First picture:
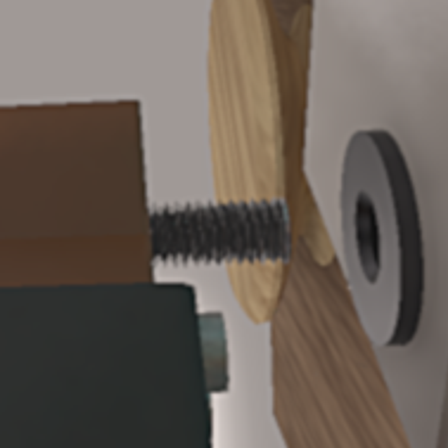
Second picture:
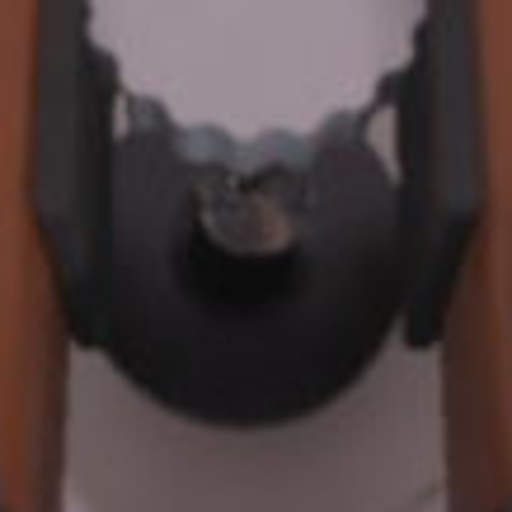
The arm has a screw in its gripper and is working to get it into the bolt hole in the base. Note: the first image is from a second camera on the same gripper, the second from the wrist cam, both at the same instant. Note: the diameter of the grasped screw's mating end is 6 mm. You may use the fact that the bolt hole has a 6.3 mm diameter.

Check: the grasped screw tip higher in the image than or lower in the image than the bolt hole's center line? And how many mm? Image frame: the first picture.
Higher, 0.8 mm
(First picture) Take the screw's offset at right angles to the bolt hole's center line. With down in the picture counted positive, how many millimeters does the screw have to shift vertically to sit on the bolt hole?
0.8 mm
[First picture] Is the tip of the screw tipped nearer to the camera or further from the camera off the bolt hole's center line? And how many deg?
Nearer, 2°
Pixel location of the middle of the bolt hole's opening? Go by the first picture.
(367, 236)
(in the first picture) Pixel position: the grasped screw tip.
(285, 230)
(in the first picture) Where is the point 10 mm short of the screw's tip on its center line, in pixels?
(172, 234)
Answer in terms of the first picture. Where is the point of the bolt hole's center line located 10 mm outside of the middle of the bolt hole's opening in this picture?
(253, 240)
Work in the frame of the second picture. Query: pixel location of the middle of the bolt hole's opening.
(242, 246)
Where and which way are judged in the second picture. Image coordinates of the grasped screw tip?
(256, 200)
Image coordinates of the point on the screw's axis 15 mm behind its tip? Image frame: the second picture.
(256, 109)
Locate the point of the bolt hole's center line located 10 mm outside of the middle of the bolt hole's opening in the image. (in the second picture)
(246, 197)
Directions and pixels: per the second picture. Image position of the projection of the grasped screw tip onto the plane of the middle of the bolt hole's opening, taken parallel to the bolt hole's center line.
(252, 234)
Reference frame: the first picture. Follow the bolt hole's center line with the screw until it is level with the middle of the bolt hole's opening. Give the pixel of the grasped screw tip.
(367, 227)
